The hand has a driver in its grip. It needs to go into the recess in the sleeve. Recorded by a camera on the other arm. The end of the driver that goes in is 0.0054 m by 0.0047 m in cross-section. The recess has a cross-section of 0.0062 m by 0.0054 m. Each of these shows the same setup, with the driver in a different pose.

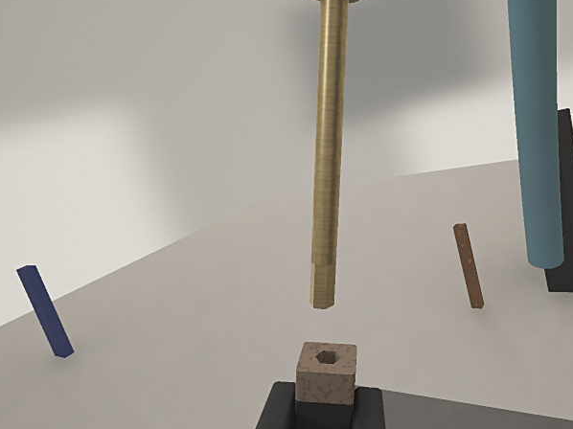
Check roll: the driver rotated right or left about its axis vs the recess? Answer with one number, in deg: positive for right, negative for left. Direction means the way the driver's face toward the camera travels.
-5
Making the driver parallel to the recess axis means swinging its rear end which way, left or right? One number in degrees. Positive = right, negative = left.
0
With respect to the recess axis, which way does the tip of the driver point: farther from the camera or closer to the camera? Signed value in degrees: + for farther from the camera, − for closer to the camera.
-2
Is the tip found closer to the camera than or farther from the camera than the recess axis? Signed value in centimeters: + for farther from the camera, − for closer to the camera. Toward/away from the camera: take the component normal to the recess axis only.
-0.54
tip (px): (321, 304)
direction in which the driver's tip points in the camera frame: [-0.06, 0.98, 0.16]

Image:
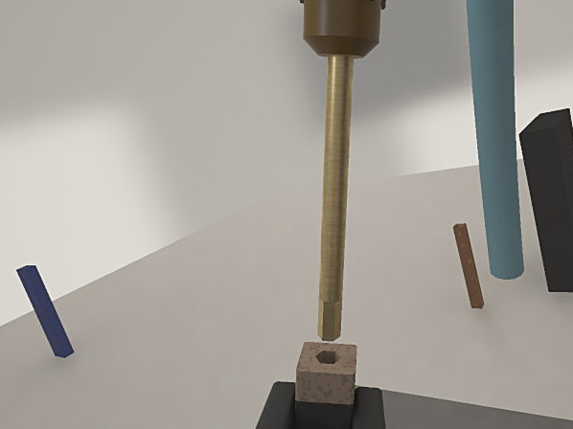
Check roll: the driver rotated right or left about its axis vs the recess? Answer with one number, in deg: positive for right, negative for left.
0
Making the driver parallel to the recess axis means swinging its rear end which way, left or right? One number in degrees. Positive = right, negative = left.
0
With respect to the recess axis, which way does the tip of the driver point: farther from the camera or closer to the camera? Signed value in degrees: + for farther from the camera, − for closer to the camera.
0
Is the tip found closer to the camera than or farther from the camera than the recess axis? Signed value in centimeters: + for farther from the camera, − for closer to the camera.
0.00
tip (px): (328, 336)
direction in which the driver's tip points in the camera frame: [-0.05, 0.98, 0.19]
